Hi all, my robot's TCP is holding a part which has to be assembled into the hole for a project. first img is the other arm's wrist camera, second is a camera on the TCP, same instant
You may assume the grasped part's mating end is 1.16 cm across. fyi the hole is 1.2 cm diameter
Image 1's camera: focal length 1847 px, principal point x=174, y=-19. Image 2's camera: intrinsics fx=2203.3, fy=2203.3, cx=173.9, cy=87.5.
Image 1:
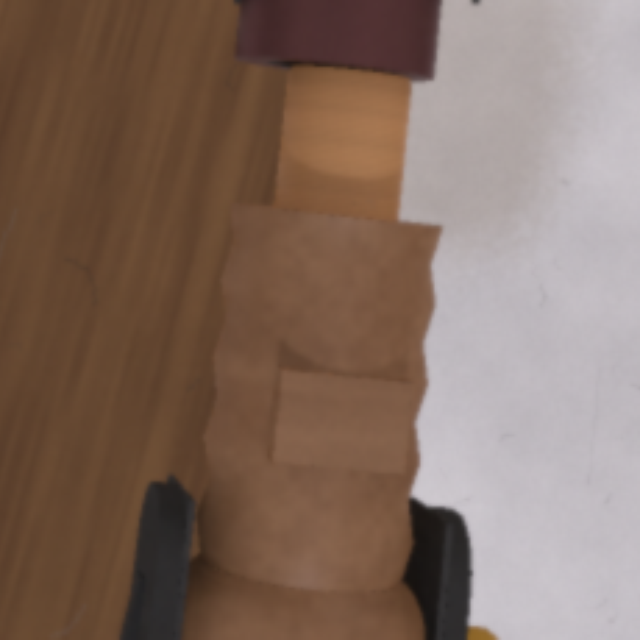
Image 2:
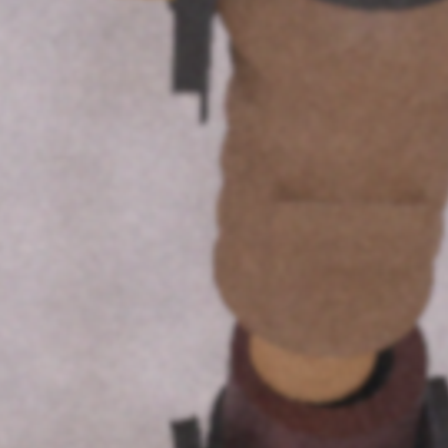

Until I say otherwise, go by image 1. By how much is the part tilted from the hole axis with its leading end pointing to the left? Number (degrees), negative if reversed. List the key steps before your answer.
Leading end at x=350, y=73
30 mm back along its center line: x=317, y=396
If it were straight, that would be at x=317, y=396
The difference has a component of 0.0 px to the left
At about 10.92 px/mm, that's 0.0 / 10.92 = 0.0 mm
Its tail end leans asin(0.0 / 30) = 0° that way
=> 0

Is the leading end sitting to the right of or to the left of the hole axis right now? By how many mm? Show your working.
Leading end at x=350, y=73, hole at x=333, y=69
Gap along the axis ≈ 0.1 mm
Pushed straight in, it lands at x=350, y=71
Its miss has a component of 17.3 px to the right
Scale that way ≈ 10.73 px/mm
Offset = 17.3 / 10.73 = 1.6 mm
=> 1.6 mm right

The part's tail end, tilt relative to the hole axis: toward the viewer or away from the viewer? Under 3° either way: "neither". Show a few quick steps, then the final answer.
If it were straight, the part would be seen about 86° from end-on
It's seen about 86° from end-on
Its tail end leans 86 - 86 = 0°
=> neither
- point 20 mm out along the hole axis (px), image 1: x=311, y=284
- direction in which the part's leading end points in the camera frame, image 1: [0.11, -0.99, 0.10]
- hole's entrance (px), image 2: x=329, y=352
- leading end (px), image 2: x=311, y=351
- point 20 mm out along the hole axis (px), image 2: x=348, y=220
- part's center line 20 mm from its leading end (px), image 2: x=329, y=219
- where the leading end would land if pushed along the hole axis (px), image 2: x=311, y=352
